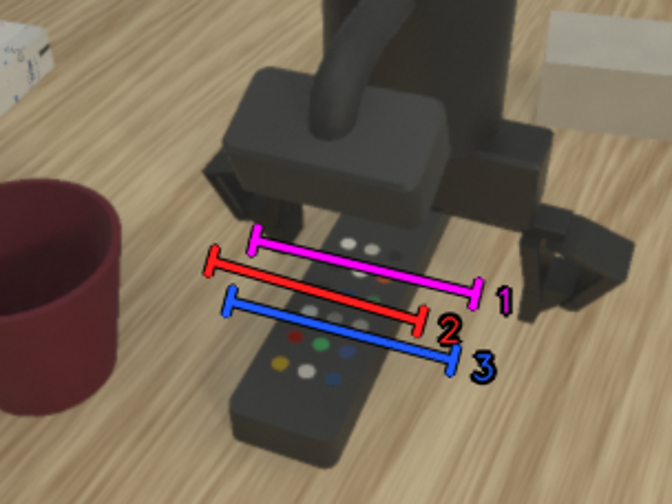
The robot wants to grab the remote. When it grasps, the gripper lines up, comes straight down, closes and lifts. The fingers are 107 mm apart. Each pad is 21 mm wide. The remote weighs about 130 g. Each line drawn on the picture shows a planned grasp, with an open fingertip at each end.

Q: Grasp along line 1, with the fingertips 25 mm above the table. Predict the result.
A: The fingers miss it, and close on air.
